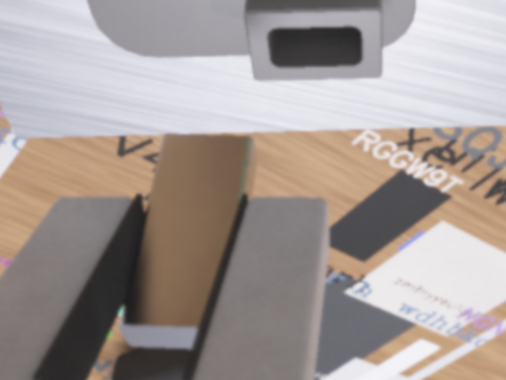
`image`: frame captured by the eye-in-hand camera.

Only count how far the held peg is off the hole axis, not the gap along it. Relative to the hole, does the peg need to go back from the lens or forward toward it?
Forward toward the lens, 4.0 mm.

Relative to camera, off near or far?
Far

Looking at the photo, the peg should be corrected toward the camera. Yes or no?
Yes

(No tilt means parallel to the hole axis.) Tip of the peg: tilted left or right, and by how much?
Right by 3.2°

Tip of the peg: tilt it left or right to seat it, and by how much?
Left by 3.2°

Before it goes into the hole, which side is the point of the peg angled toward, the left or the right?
It's angled toward the right.

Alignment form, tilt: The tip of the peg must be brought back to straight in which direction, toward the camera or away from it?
The tip must be brought back 6.6° away from the camera.

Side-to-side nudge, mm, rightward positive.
15.3 mm

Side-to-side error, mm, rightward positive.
-15.3 mm
